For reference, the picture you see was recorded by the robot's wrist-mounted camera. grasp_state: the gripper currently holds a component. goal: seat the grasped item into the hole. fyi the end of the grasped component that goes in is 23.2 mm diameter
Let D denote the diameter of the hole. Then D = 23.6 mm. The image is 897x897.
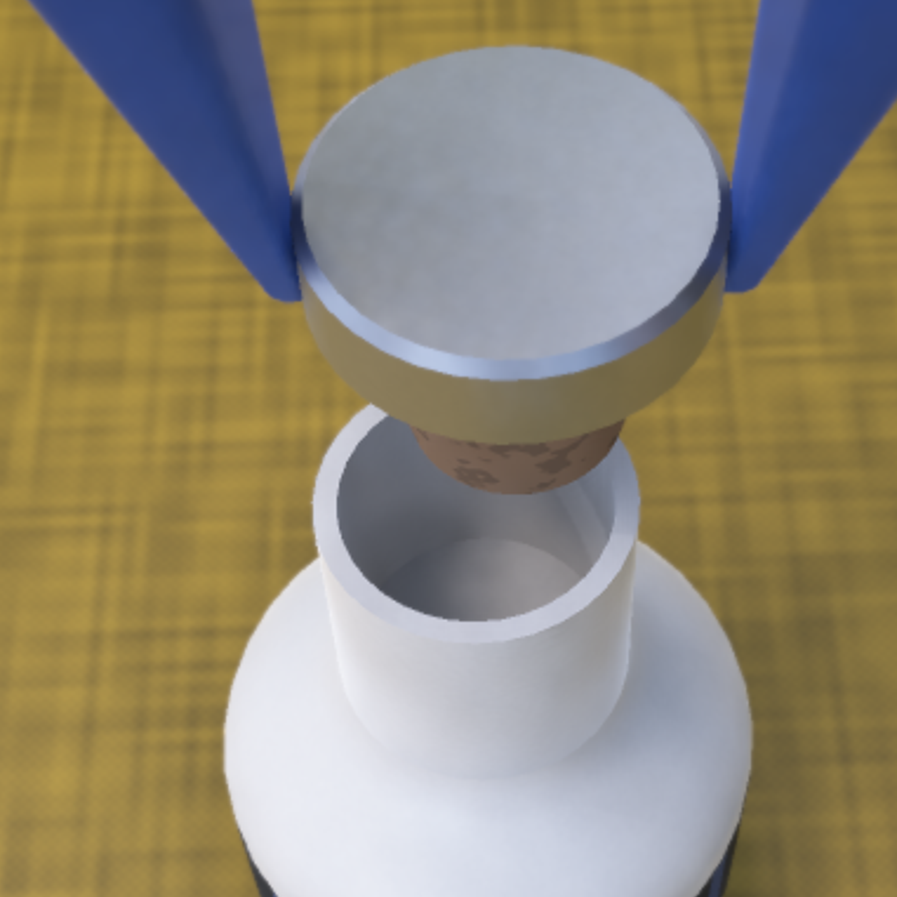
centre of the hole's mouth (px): (476, 500)
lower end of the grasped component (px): (517, 405)
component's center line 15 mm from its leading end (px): (513, 289)
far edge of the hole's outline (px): (473, 387)
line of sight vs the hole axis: 33 deg
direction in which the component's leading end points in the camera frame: [0.01, 0.52, 0.85]
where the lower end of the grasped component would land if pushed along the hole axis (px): (517, 436)
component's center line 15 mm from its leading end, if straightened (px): (514, 291)

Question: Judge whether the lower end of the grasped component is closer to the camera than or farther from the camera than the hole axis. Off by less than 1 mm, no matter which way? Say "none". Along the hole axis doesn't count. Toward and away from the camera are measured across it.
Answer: farther

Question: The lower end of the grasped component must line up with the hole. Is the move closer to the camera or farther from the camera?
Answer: closer

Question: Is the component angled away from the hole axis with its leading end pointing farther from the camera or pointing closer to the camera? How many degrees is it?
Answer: 1 deg closer

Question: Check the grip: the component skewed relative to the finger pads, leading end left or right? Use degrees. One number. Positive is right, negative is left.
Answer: 0
